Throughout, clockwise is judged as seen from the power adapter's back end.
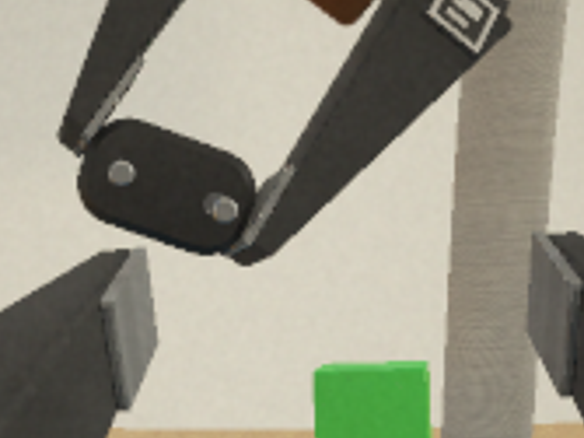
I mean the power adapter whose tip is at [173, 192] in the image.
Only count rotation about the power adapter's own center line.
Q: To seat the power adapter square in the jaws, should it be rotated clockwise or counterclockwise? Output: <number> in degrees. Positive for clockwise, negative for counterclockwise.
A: -15
